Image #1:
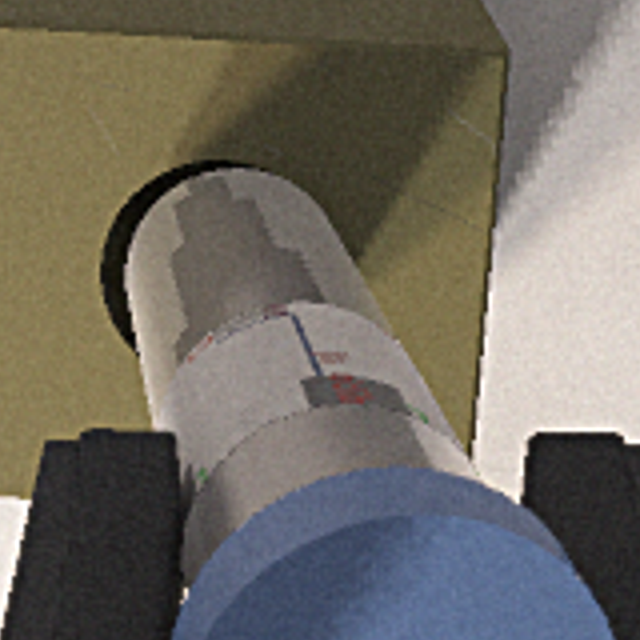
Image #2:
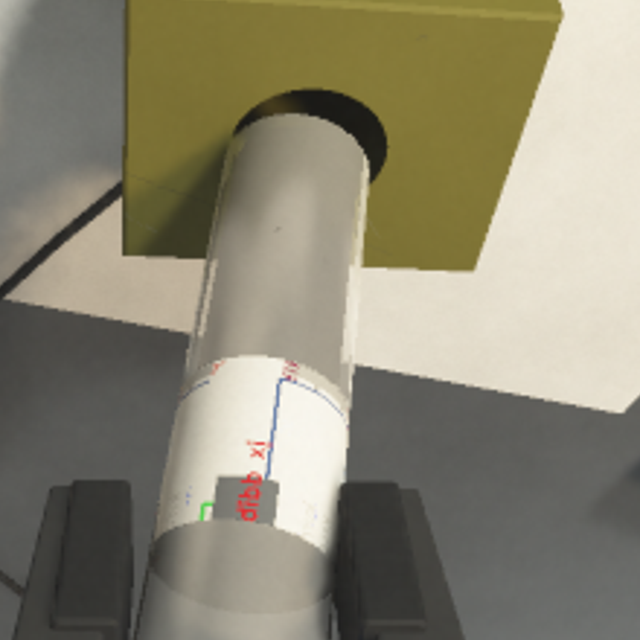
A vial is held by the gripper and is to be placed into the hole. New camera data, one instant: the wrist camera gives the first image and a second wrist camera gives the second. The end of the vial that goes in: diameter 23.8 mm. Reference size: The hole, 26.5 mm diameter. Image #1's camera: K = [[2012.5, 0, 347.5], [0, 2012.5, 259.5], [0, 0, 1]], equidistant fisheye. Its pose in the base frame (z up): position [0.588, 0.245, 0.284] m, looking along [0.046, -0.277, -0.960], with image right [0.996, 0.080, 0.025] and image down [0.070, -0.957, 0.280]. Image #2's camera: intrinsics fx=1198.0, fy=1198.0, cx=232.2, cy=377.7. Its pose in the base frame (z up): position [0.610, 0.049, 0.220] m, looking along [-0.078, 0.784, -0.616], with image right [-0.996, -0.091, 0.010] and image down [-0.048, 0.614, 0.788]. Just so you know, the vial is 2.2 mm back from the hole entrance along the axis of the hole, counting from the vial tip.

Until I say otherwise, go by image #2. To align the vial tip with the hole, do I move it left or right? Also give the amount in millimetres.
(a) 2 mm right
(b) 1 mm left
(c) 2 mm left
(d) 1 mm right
a
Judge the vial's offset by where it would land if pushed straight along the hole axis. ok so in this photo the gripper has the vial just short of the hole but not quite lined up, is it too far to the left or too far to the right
too far to the left
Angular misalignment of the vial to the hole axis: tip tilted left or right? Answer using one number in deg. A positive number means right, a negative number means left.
+8
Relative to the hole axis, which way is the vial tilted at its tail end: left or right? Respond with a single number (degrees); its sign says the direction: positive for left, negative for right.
+8
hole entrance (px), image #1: (218, 275)
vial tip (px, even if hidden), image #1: (233, 271)
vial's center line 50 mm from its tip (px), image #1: (294, 432)
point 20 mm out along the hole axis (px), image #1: (211, 332)
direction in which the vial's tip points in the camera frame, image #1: [-0.16, -0.27, 0.95]
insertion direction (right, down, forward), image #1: [-0.02, -0.28, 0.96]
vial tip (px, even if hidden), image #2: (296, 167)
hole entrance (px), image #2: (307, 153)
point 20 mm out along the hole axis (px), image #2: (313, 239)
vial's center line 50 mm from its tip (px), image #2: (263, 409)
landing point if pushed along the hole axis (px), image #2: (296, 158)
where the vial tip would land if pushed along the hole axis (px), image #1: (234, 266)
